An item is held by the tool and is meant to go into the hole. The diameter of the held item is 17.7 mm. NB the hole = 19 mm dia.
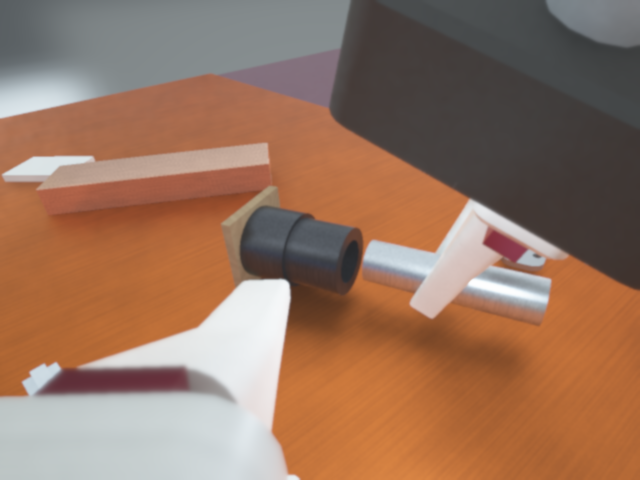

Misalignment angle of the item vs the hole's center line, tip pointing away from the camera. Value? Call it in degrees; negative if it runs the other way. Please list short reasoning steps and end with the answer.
If it were straight, the item would be seen about 73° from end-on
It's seen about 74° from end-on
Its back end leans 74 - 73 = 1° away from the camera, so its tip points toward the camera
=> -1
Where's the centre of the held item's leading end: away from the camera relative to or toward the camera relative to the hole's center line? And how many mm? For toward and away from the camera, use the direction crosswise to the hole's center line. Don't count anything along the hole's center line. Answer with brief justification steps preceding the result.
Tip at (369, 260), hole at (350, 261)
Gap along the axis ≈ 7.7 mm
Pushed straight in, it lands at (353, 256)
Its miss has a component of 1.5 px away from the camera
Scale that way ≈ 0.79 px/mm
Offset = 1.5 / 0.79 = 1.9 mm
=> Away, 1.9 mm
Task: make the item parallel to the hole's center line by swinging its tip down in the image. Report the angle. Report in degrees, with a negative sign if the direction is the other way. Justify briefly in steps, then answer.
Tip at (369, 260)
50 mm back along its center line: (494, 290)
If it were straight, that would be at (494, 289)
The difference has a component of 1.4 px down in the image
At about 2.65 px/mm, that's 1.4 / 2.65 = 0.5 mm
Its back end leans asin(0.5 / 50) = 1° that way, so its tip points up in the image
=> +1
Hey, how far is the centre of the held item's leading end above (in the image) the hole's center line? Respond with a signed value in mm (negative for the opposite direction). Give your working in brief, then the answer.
Tip at (369, 260), hole at (350, 261)
Gap along the axis ≈ 7.7 mm
Pushed straight in, it lands at (353, 256)
Its miss has a component of 5.7 px up in the image
Scale that way ≈ 2.33 px/mm
Offset = 5.7 / 2.33 = 2.4 mm
=> +2.4
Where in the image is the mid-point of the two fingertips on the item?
(429, 290)
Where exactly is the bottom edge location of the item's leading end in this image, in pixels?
(364, 280)
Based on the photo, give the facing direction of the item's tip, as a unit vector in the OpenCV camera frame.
[-0.89, -0.21, 0.40]
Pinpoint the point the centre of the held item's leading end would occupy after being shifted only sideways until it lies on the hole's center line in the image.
(367, 265)
